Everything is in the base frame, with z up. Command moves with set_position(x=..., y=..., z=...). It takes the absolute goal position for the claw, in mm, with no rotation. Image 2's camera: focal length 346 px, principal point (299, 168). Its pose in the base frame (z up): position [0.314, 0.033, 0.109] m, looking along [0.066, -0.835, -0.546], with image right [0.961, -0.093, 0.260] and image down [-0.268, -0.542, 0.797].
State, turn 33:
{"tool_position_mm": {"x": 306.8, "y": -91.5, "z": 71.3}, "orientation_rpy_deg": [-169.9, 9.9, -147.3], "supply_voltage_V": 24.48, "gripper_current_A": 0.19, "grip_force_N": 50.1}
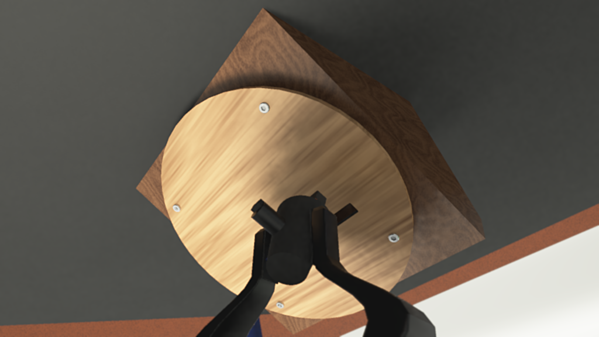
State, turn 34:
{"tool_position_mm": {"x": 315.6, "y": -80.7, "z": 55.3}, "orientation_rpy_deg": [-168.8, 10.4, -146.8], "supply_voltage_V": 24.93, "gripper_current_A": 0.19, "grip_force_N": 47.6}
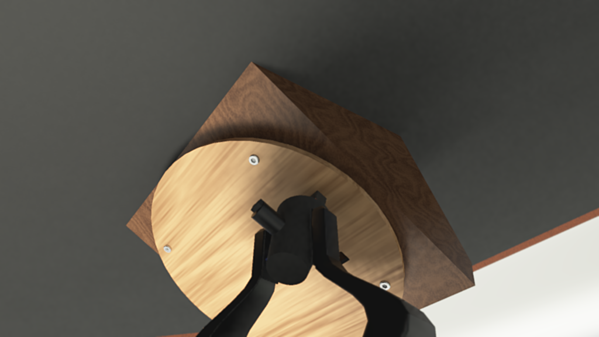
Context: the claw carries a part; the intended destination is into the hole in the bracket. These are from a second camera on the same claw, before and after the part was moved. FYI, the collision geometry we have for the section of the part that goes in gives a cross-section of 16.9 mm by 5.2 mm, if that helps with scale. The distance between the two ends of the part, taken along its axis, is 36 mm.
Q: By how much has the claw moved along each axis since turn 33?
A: {"x": 8.8, "y": 10.8, "z": -16.0}
